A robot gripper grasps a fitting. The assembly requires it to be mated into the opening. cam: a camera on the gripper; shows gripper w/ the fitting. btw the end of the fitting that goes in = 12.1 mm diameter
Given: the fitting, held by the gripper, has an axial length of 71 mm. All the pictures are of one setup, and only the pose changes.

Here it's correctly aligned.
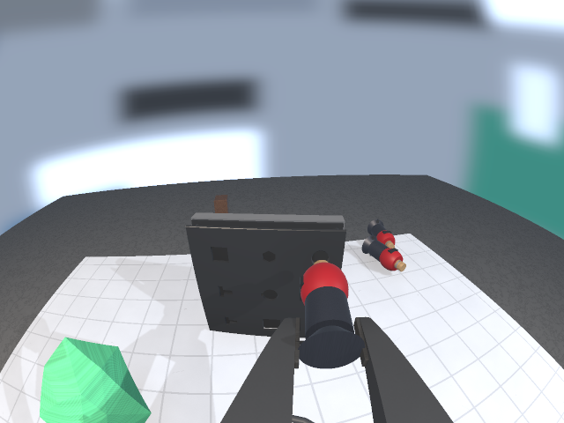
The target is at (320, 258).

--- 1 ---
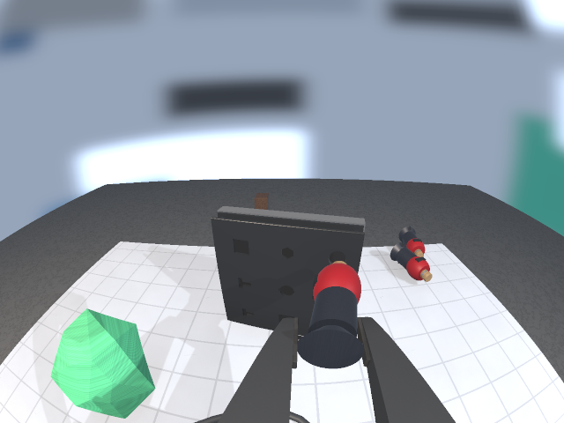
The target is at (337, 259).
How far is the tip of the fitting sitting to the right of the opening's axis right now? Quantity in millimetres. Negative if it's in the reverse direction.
1.9
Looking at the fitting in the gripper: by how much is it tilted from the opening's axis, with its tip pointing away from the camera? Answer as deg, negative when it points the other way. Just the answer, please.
0

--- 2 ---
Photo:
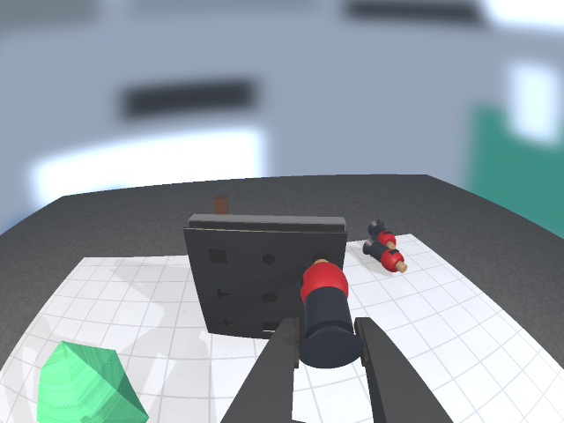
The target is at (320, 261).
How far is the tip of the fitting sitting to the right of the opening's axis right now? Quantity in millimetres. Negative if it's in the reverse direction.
-0.1
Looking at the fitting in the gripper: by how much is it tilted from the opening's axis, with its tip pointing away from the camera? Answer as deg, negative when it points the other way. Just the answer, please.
0

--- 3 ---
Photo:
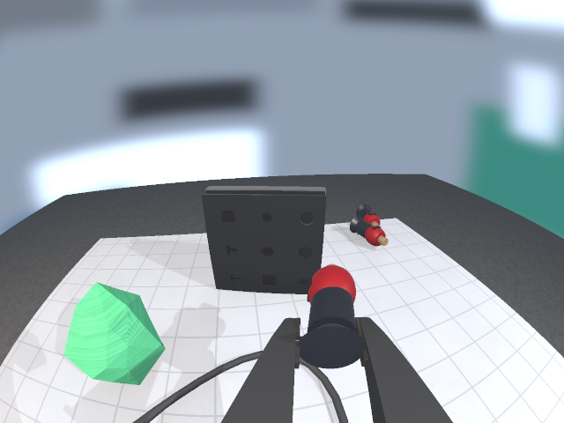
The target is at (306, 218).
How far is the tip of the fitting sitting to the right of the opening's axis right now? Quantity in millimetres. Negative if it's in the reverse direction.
13.9
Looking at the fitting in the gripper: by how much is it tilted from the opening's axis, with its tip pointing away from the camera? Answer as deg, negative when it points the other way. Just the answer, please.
5

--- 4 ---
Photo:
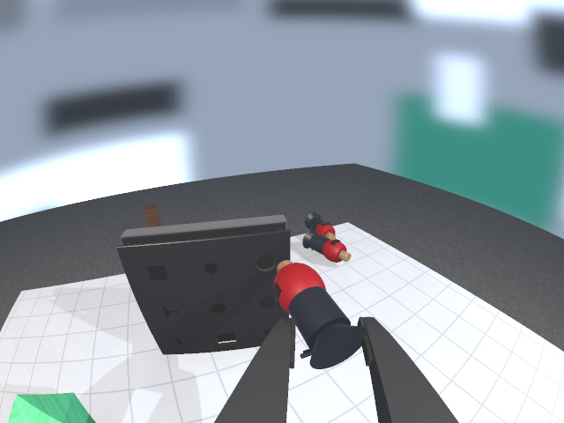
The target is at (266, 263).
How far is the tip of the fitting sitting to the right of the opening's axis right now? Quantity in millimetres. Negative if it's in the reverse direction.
10.7
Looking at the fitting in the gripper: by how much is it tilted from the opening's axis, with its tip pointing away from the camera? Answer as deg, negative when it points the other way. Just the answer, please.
-4

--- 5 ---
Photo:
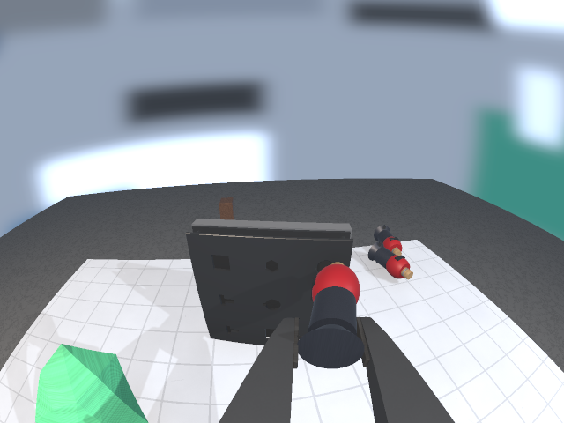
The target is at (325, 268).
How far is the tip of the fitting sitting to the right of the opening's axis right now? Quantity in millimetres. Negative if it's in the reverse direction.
8.0
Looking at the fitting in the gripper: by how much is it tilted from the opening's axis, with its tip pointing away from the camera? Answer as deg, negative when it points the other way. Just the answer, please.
3

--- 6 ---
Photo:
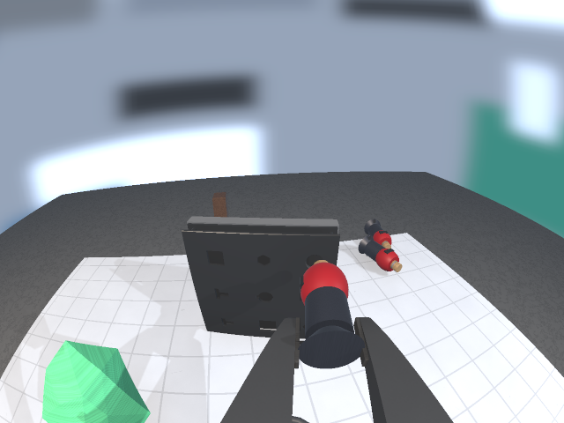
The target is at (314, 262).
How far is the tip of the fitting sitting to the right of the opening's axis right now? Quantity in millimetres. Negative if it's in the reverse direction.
4.5
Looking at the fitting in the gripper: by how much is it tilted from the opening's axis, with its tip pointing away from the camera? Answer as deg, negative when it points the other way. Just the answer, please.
1

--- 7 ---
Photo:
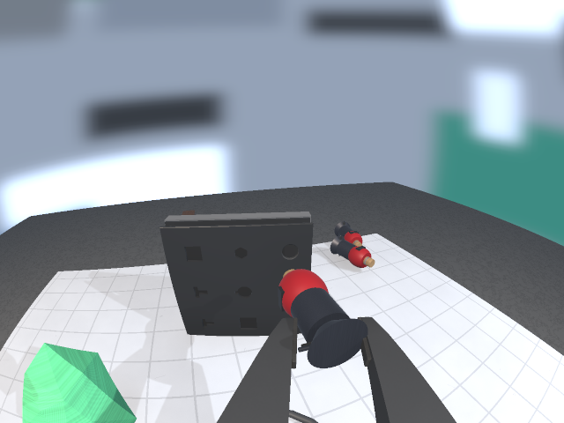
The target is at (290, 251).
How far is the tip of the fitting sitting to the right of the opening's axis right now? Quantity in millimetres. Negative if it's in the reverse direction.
-3.4
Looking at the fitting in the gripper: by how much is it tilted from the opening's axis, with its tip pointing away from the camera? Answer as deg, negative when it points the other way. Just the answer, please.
2
